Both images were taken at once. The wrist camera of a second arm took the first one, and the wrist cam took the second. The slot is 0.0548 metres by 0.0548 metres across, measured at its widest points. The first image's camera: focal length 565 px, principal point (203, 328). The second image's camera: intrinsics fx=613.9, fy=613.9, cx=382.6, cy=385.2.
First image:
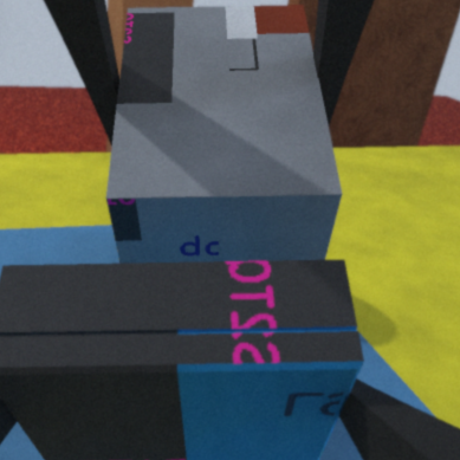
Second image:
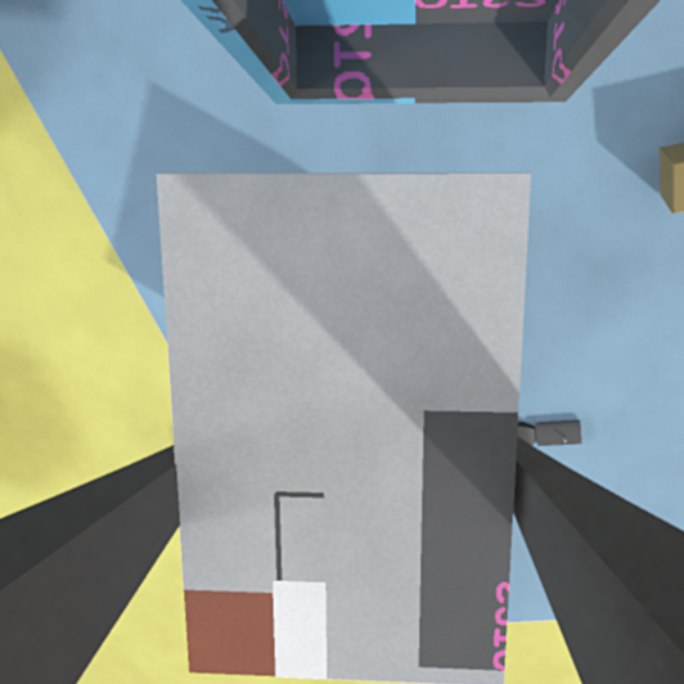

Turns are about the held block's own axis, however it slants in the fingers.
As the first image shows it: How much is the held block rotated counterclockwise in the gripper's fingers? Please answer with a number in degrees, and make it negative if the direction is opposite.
-3
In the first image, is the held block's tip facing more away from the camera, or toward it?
toward
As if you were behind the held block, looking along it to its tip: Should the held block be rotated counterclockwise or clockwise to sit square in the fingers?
clockwise
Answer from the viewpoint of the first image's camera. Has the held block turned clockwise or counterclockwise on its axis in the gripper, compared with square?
clockwise
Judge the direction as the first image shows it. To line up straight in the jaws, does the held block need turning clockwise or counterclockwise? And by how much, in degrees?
counterclockwise, 3°
